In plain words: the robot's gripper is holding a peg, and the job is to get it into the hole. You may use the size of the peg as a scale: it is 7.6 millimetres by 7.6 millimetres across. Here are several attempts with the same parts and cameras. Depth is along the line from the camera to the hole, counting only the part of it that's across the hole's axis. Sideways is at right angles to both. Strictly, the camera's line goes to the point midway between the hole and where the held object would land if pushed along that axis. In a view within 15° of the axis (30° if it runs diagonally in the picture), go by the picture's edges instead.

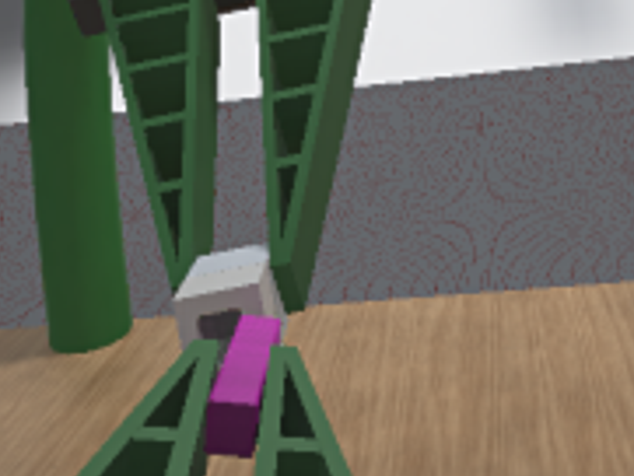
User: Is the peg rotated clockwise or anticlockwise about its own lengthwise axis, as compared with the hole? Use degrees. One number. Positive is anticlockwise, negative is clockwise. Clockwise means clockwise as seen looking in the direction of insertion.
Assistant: -16
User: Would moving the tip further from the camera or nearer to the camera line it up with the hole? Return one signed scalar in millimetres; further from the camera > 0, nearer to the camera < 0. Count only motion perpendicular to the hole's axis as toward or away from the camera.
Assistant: 4
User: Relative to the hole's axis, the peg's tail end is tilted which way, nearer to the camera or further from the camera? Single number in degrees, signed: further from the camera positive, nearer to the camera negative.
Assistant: 0

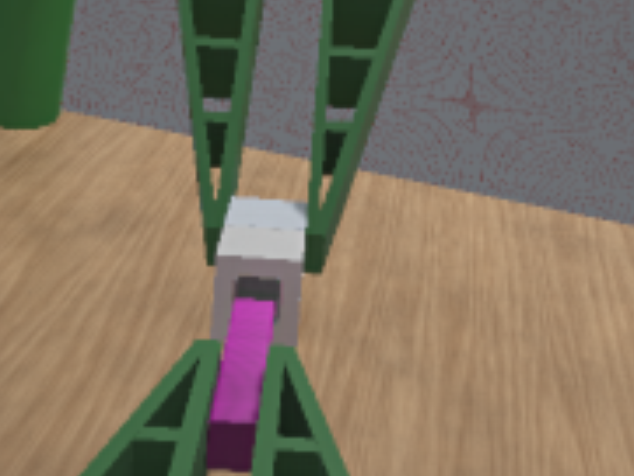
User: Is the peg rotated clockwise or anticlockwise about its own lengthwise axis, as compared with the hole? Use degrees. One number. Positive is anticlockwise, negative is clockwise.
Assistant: 0
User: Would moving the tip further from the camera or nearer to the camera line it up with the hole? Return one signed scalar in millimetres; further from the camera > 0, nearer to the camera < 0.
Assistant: 0
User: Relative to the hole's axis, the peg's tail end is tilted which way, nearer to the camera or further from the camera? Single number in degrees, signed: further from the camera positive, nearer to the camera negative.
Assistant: 0

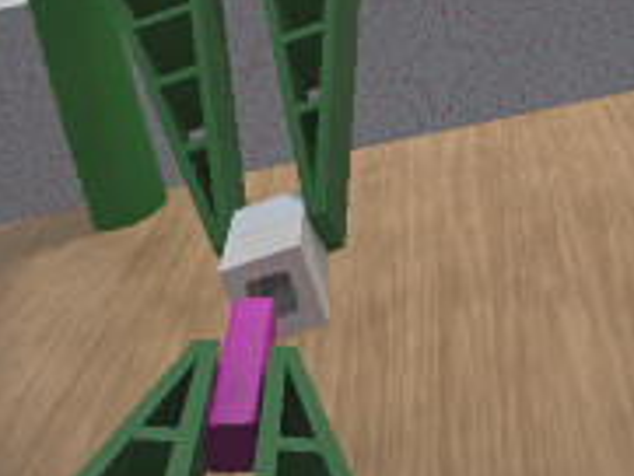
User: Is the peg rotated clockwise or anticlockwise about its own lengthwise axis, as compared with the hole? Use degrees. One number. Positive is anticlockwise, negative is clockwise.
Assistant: -15
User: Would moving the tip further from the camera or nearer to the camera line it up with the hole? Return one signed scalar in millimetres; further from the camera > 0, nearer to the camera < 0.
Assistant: 1
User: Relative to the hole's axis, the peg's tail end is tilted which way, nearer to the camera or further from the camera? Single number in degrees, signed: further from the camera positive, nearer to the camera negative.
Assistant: 1

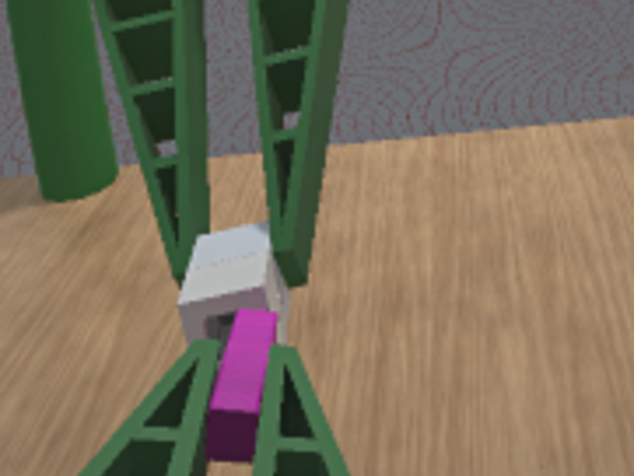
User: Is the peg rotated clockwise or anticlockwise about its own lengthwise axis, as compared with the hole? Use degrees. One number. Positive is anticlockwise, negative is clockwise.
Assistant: -17
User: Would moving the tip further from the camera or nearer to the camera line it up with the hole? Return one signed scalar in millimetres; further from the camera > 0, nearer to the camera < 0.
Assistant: 4
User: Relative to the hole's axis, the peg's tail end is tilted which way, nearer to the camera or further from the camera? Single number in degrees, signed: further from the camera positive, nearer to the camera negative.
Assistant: -6

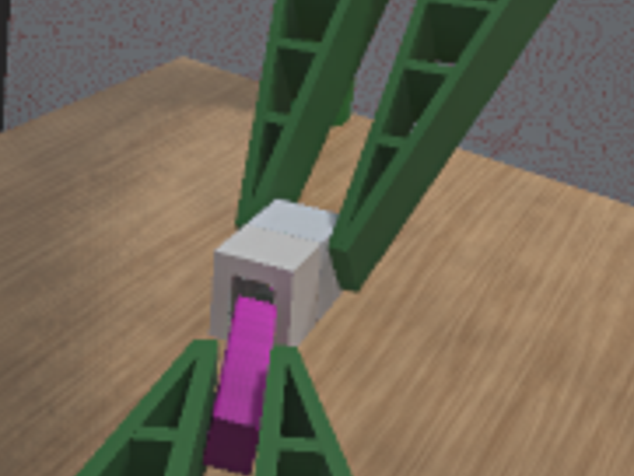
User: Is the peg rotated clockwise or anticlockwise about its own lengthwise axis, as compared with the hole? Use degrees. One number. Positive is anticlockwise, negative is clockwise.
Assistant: -10

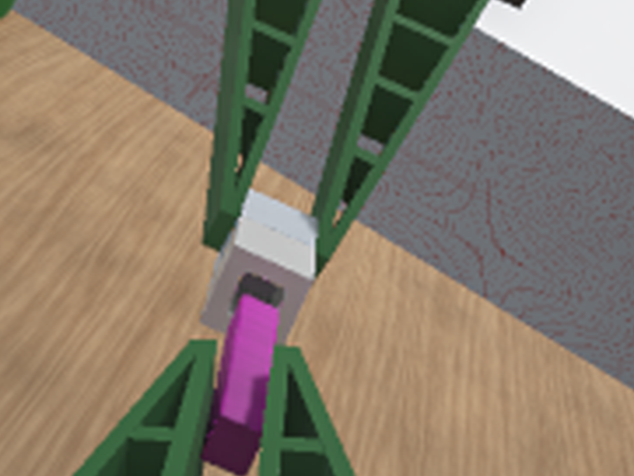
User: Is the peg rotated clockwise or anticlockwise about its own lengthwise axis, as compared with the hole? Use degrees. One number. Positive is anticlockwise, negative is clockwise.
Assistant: 0
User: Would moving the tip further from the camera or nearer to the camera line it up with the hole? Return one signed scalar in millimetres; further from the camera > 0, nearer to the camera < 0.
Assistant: 0
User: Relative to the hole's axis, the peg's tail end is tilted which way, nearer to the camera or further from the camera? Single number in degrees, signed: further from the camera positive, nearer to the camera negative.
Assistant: 0

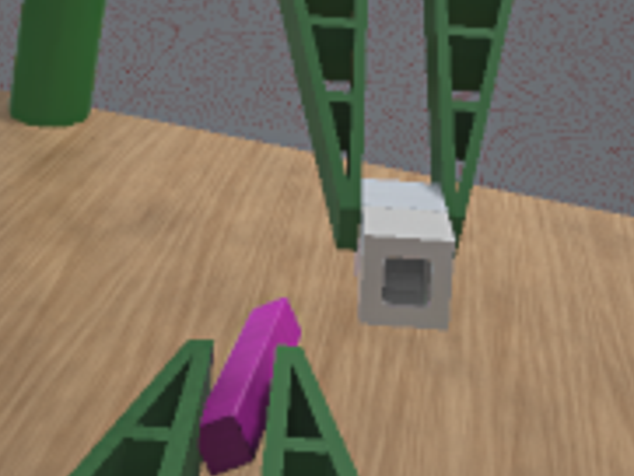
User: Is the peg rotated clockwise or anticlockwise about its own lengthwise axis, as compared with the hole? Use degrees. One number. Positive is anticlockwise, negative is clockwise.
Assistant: 29
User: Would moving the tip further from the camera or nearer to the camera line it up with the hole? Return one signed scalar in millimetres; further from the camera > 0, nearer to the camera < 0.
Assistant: -7
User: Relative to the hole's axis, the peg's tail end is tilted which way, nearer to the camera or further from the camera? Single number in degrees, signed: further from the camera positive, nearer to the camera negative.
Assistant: 0

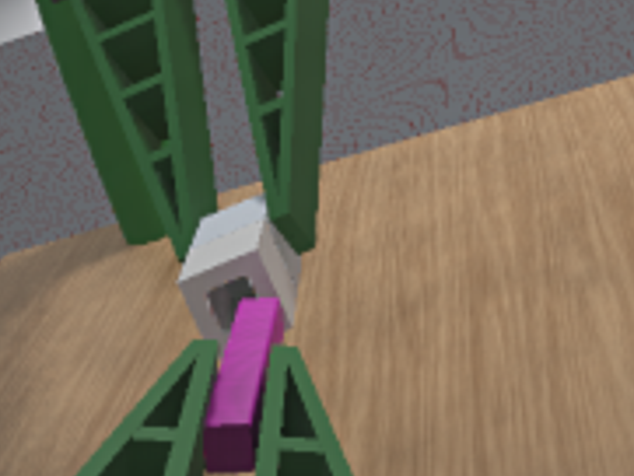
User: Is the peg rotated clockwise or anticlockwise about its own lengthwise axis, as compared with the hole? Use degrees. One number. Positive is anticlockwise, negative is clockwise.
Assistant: -18
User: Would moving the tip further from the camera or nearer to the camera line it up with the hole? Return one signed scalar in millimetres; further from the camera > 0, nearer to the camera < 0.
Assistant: 2
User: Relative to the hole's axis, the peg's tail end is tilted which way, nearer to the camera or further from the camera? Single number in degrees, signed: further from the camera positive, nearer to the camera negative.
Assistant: 1
